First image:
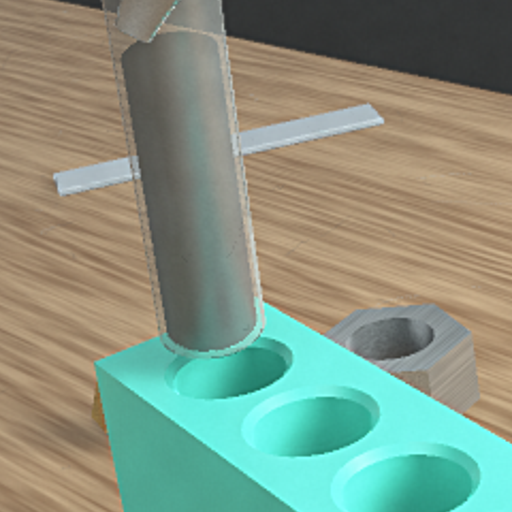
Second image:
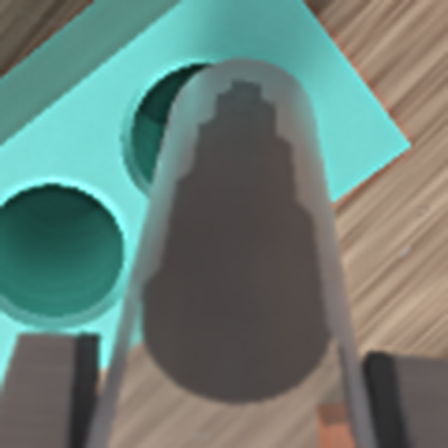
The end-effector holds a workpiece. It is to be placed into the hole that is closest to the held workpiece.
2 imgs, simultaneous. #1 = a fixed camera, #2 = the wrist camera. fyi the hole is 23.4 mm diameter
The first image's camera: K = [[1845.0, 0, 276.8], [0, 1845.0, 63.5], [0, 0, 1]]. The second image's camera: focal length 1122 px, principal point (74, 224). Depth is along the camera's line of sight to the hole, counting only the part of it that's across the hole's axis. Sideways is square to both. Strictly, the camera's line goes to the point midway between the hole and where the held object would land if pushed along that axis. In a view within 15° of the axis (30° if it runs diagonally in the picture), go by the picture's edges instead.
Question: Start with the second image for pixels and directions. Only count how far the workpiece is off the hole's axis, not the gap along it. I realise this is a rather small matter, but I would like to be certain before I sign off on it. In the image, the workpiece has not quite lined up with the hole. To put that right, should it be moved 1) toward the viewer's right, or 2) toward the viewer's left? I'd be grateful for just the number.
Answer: 2

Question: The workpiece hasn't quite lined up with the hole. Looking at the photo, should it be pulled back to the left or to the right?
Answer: It should be pulled back to the left.

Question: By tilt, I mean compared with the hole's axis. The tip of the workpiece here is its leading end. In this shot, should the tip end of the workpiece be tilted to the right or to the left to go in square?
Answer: It should be tilted to the left.

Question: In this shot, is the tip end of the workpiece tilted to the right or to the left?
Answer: It's tilted to the right.

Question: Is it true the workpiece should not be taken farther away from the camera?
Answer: No
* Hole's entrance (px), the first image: (229, 366)
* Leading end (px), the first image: (212, 331)
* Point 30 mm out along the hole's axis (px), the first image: (205, 233)
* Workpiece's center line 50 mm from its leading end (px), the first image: (179, 117)
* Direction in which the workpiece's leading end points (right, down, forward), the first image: [0.12, 0.89, 0.43]
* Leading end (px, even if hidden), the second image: (241, 128)
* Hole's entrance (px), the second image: (205, 138)
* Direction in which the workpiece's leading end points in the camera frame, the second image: [0.15, -0.37, 0.92]
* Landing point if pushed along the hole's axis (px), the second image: (237, 119)
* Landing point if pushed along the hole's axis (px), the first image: (217, 356)
